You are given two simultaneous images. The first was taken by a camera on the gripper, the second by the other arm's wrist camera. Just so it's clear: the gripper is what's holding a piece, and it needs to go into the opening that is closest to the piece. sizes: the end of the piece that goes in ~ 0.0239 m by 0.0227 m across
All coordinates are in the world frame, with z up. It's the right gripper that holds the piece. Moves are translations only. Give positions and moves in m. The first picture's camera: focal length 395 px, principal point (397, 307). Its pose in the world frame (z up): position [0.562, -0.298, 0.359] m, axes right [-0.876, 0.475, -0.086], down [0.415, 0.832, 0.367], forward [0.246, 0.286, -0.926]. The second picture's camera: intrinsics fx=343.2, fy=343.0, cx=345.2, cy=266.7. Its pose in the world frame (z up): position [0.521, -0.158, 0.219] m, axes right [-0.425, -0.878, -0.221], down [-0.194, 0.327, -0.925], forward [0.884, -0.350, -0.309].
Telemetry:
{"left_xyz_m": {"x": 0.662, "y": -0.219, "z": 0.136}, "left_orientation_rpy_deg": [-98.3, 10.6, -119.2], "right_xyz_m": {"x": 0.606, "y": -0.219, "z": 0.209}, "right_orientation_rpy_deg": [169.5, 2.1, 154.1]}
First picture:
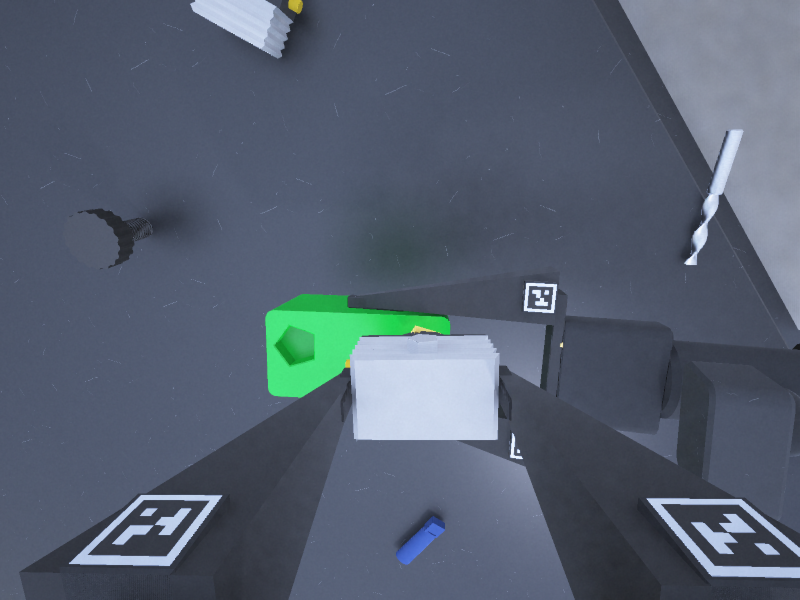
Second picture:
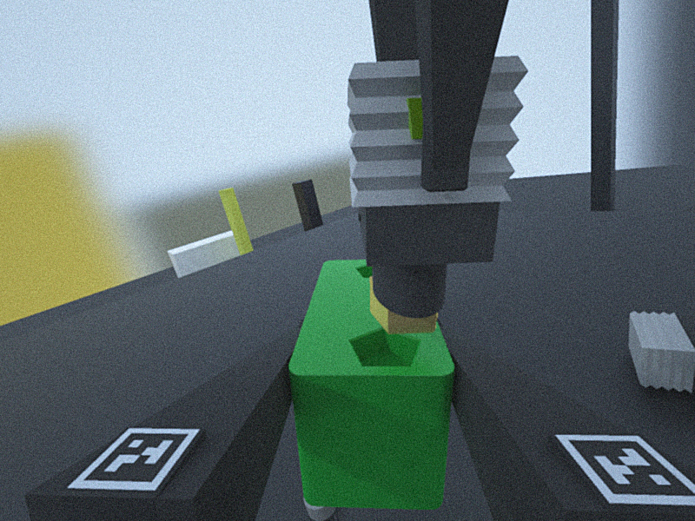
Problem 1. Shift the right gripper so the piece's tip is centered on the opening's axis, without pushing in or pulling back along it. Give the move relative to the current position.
{"x": 0.004, "y": 0.006, "z": 0.001}

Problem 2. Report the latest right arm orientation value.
[169.5, 2.1, 154.1]
